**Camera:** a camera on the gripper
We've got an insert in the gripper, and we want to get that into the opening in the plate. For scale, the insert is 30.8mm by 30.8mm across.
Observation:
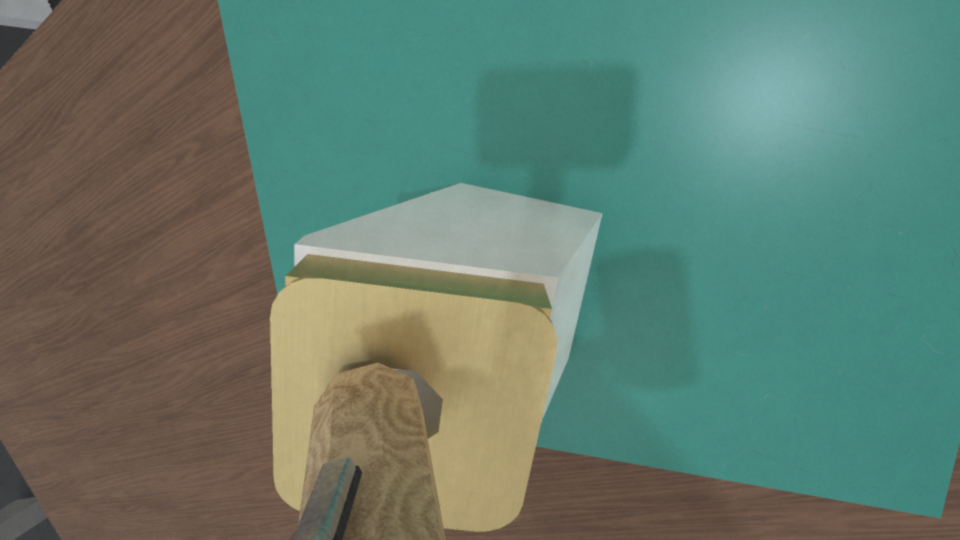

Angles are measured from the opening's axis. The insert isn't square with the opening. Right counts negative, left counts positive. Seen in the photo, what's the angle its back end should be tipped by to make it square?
13°

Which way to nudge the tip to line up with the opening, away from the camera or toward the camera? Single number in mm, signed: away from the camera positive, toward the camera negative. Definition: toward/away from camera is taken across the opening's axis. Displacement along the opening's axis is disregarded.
2

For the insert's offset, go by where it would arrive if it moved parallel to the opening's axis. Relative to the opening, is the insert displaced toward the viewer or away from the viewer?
Toward the viewer

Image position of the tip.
[370, 408]

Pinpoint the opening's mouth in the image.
[391, 410]

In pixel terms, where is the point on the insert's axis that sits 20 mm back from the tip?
[371, 454]

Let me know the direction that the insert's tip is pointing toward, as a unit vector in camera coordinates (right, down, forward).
[-0.22, -0.38, 0.90]

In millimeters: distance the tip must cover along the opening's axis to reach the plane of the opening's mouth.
4 mm

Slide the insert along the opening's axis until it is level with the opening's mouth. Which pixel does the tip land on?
[372, 400]
